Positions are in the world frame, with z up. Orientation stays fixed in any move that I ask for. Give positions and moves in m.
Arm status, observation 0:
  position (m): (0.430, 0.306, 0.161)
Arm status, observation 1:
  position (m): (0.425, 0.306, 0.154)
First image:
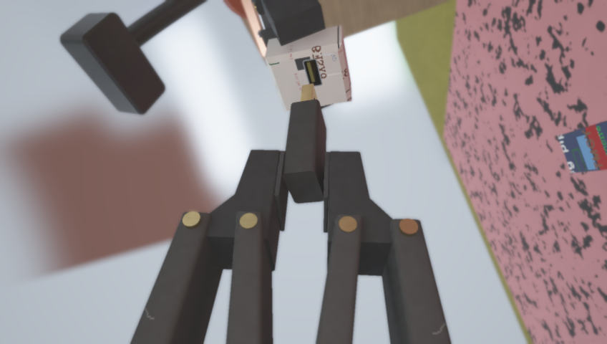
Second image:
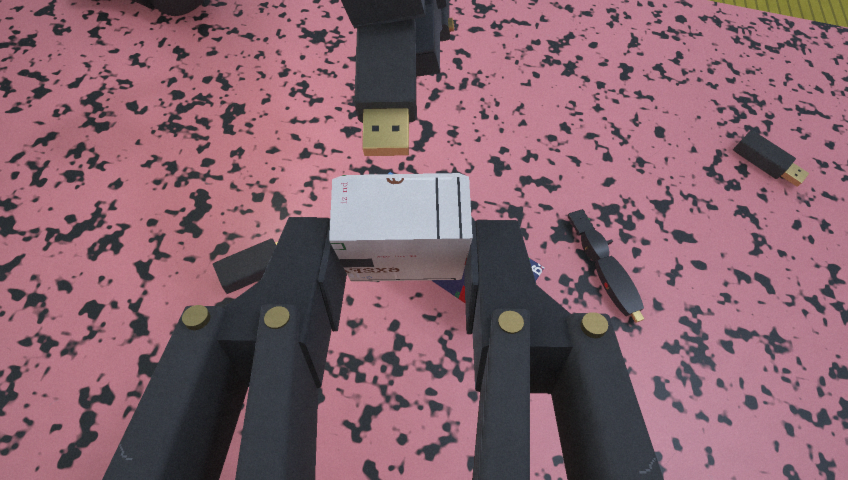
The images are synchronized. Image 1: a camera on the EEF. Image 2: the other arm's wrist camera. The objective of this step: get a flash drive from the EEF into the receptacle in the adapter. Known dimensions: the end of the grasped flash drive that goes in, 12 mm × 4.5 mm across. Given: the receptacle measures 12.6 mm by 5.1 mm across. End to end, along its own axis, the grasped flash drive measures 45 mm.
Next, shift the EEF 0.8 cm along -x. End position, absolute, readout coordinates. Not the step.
(0.417, 0.306, 0.154)
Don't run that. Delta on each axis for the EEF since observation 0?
(-0.005, 0.000, -0.007)
